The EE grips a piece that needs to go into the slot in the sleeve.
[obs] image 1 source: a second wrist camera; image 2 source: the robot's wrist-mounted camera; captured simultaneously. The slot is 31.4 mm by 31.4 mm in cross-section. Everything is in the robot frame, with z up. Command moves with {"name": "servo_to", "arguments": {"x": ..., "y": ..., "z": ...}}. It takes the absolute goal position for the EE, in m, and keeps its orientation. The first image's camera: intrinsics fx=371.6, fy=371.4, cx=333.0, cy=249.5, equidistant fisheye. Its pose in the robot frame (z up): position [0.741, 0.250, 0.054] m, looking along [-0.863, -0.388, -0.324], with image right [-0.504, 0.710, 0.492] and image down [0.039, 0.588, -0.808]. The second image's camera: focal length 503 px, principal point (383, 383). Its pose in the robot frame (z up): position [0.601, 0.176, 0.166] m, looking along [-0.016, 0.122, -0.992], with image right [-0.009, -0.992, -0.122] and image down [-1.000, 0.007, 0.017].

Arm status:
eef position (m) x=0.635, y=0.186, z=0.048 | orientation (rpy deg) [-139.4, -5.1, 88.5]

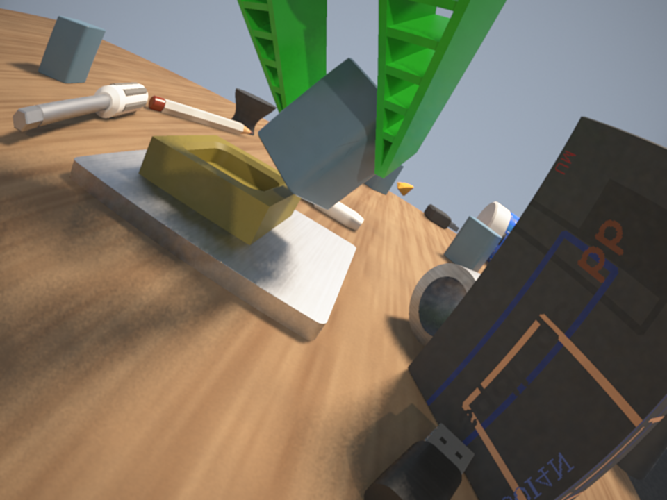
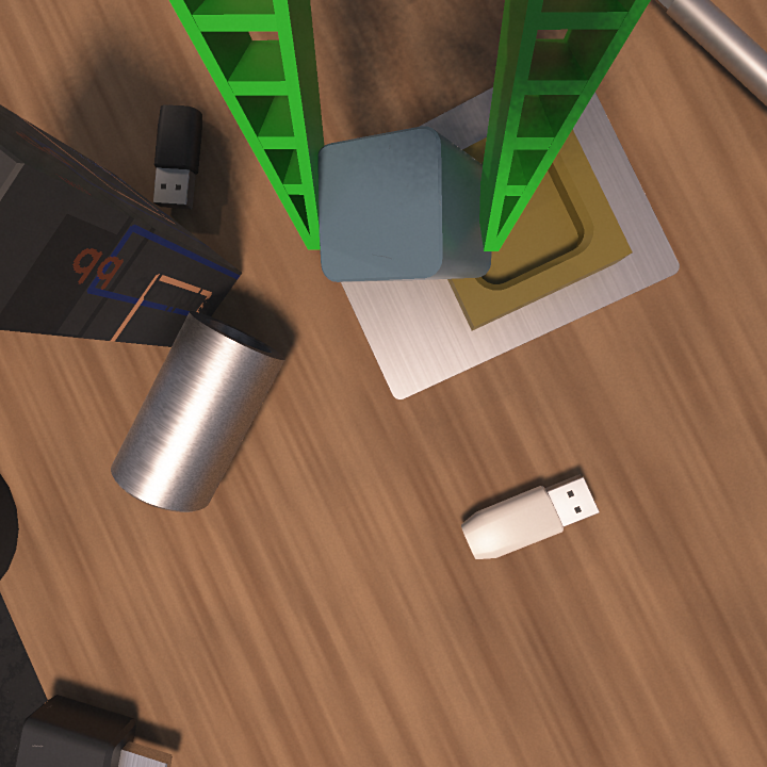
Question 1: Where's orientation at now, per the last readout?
[-139.4, -5.1, 88.5]

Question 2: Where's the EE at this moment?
x=0.635, y=0.186, z=0.048
